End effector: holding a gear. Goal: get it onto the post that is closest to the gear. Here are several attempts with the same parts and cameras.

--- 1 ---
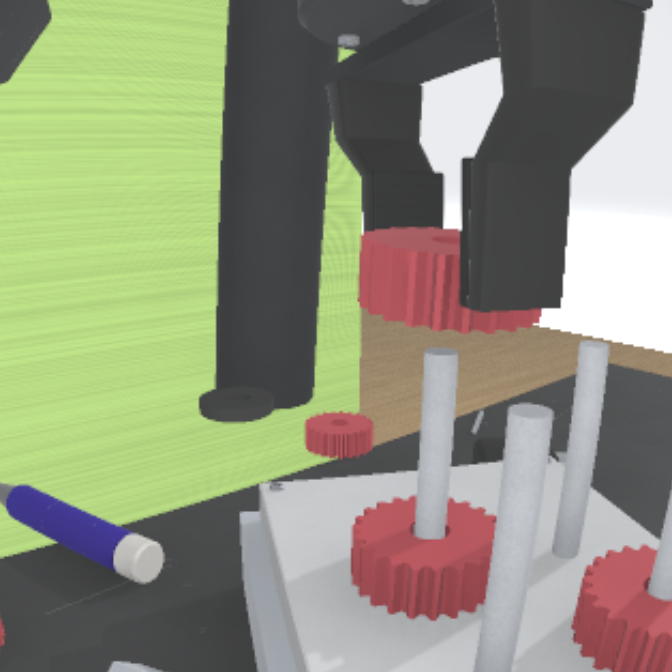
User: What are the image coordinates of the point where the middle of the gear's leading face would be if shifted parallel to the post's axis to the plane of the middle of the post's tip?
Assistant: (447, 360)

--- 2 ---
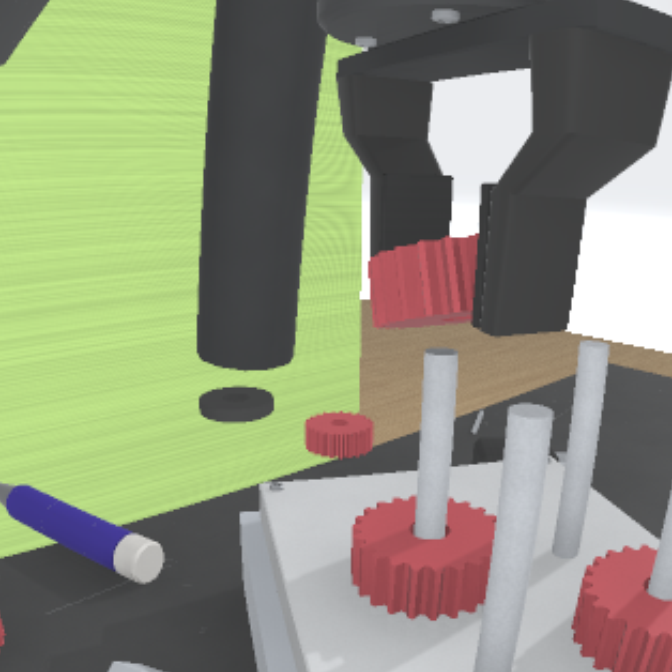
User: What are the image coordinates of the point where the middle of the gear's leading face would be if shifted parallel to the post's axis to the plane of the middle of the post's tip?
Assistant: (462, 360)

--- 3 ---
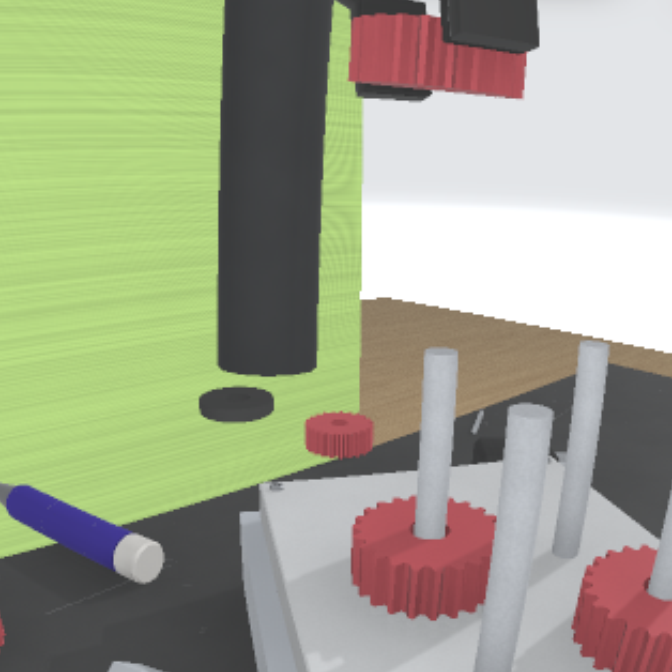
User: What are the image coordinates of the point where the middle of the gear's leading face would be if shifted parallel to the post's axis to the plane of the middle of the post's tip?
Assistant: (430, 348)

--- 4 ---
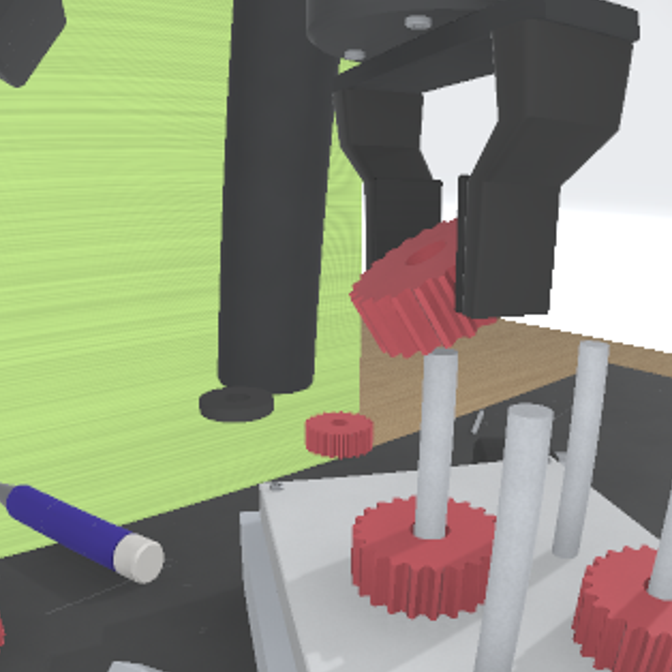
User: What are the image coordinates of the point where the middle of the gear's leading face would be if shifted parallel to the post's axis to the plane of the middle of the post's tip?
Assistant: (452, 350)

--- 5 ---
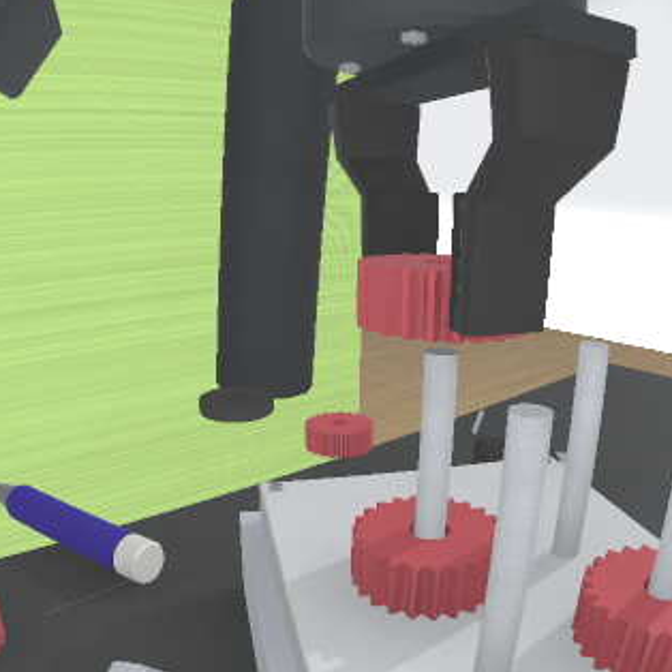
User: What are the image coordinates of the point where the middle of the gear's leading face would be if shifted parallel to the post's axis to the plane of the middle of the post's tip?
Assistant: (441, 351)

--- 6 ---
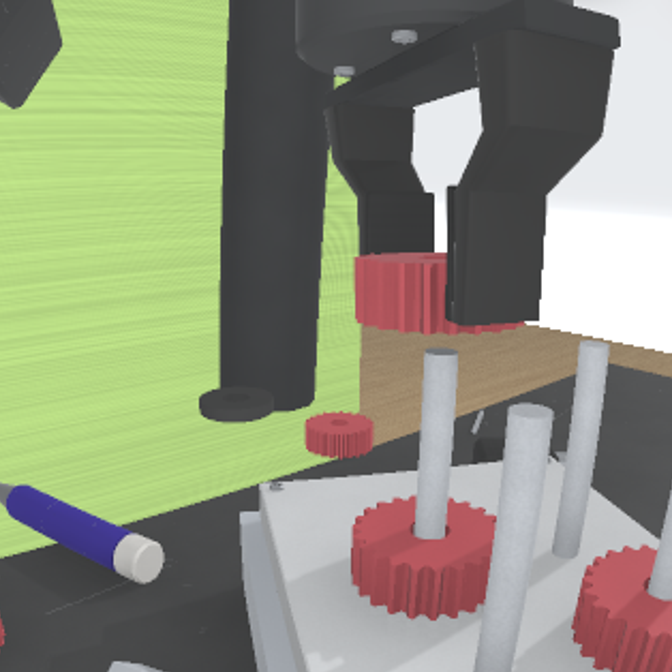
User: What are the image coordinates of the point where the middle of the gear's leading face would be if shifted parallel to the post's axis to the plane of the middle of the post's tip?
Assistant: (438, 349)

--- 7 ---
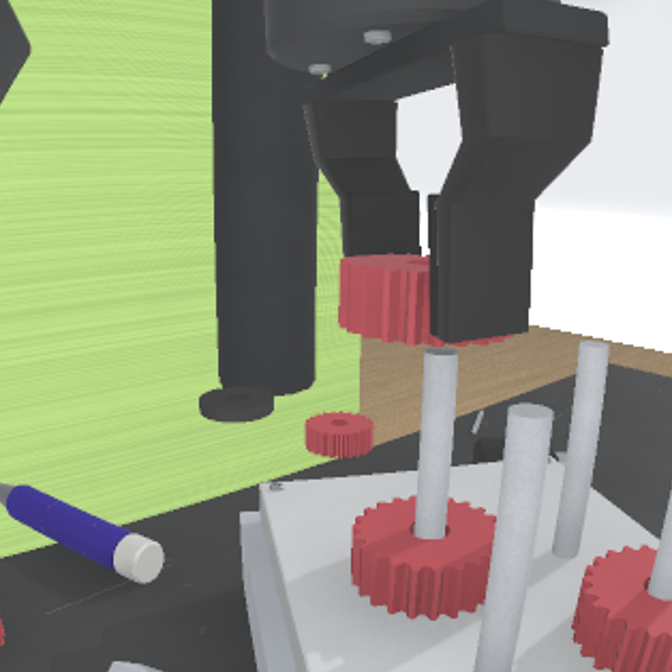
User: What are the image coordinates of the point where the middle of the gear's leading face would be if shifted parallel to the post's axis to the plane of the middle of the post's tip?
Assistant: (425, 354)

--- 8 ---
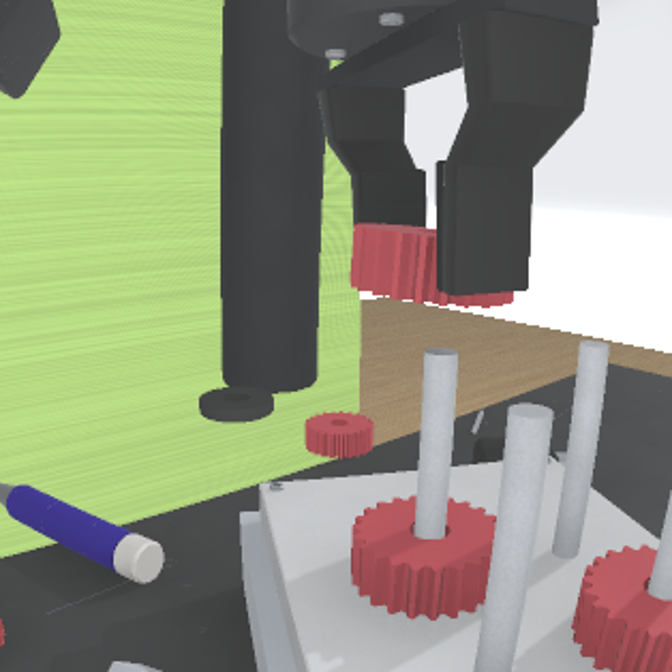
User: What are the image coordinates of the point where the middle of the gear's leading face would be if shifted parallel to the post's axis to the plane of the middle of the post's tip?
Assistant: (429, 343)
